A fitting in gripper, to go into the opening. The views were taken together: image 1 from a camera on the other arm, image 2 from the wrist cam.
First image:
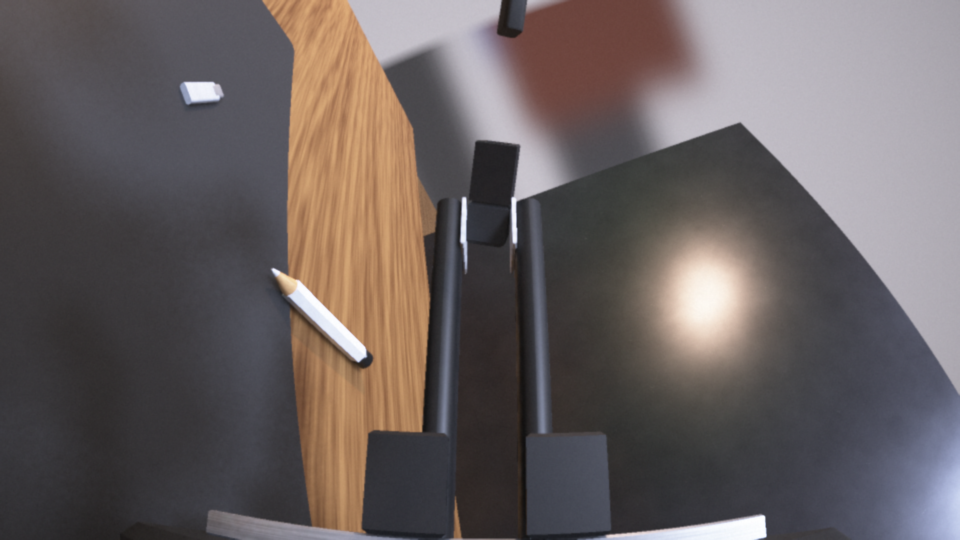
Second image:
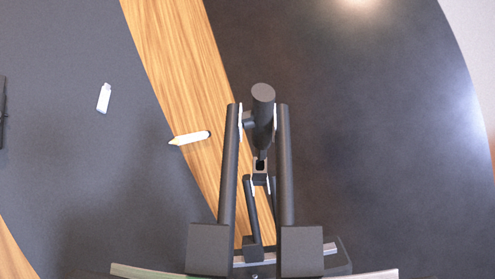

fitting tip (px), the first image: (509, 32)
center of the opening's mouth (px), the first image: (499, 142)
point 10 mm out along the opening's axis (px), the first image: (503, 106)
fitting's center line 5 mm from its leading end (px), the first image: (511, 15)
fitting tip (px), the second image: (260, 155)
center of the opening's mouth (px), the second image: (259, 164)
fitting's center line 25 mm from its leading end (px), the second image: (261, 130)
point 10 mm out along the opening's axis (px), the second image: (260, 159)
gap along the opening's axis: 29.7 mm
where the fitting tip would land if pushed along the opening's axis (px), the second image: (259, 173)
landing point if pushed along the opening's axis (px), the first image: (496, 142)
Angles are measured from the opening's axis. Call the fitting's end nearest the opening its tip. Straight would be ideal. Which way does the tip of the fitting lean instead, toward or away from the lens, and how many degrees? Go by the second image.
Toward the lens, 7.2°
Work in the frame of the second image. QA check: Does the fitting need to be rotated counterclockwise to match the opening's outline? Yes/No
No
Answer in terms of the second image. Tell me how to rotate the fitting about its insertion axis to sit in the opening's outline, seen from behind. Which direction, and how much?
Clockwise, 21.0 degrees
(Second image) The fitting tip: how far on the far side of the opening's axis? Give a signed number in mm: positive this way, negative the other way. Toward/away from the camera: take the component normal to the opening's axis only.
-6.9
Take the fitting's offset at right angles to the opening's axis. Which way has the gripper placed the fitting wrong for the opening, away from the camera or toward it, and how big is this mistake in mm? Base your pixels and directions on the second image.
Toward the camera, 6.9 mm.
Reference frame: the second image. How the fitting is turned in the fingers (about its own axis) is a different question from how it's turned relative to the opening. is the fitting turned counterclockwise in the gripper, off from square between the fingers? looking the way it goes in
yes
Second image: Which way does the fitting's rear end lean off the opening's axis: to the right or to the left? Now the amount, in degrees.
0.2 deg right
